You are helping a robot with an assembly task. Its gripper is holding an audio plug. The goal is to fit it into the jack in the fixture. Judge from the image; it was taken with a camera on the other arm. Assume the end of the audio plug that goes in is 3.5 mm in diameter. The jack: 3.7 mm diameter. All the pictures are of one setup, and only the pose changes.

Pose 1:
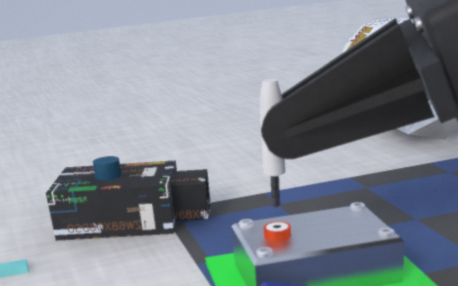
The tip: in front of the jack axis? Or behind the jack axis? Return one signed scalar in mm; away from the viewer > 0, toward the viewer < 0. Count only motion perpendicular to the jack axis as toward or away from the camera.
0.0

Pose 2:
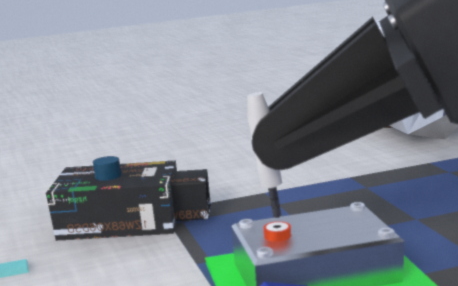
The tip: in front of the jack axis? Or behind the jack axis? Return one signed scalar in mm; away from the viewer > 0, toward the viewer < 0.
-1.5

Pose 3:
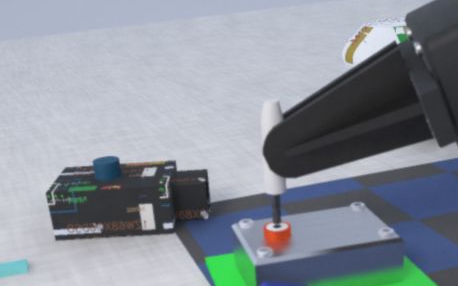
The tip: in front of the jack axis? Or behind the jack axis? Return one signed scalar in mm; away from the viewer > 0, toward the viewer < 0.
0.0

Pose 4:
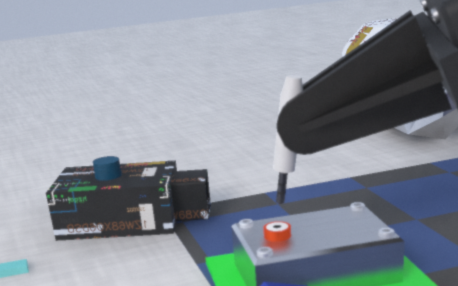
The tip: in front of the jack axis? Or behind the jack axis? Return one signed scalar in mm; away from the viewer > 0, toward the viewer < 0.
-0.1

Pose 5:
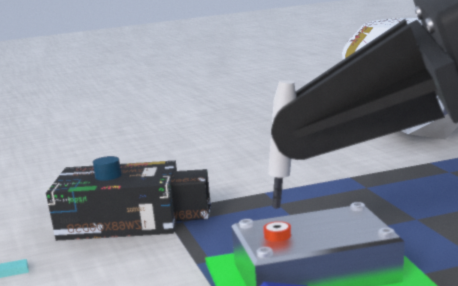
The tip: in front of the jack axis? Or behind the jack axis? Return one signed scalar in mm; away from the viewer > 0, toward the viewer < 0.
0.0

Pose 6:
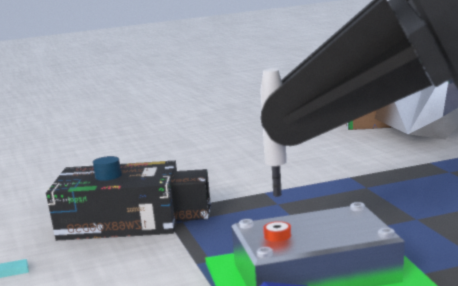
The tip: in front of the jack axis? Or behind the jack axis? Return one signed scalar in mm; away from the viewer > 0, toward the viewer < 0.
3.0

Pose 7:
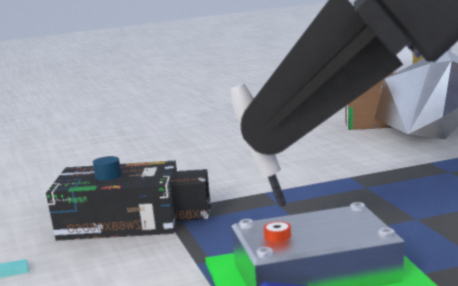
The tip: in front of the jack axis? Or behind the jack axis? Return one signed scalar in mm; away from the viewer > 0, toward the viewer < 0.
-2.4

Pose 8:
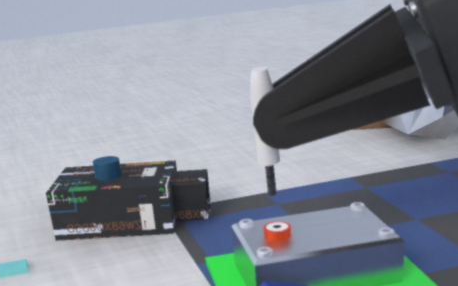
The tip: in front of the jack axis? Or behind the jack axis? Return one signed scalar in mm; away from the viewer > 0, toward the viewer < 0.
-1.2
